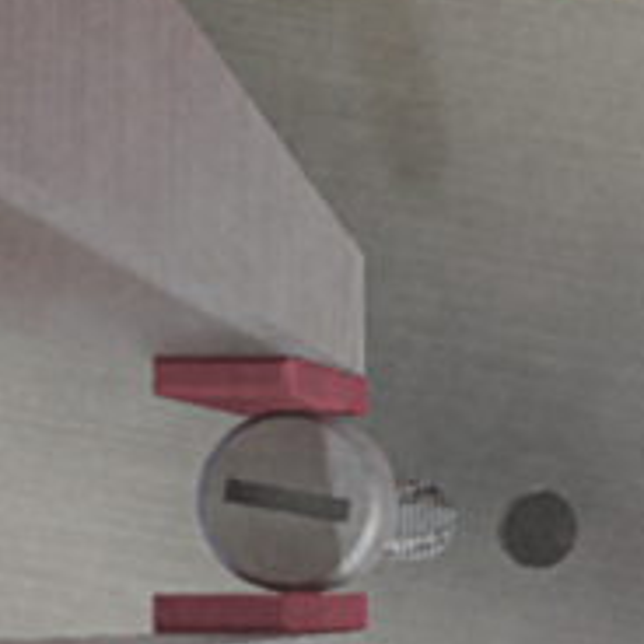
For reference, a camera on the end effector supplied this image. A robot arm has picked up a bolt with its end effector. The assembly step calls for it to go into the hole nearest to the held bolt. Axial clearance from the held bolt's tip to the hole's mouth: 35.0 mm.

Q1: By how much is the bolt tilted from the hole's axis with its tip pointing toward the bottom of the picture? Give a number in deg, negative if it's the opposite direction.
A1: 0

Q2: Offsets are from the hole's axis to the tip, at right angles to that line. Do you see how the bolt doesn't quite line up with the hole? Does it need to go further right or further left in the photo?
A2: It needs to go further right.

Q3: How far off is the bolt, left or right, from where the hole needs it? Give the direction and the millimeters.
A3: 2 mm left
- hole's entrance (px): (537, 529)
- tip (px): (417, 520)
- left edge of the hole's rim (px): (497, 529)
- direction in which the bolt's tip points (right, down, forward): [0.00, 0.01, 1.00]
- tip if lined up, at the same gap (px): (449, 516)
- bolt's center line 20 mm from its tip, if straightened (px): (346, 510)
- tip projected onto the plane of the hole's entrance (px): (510, 532)
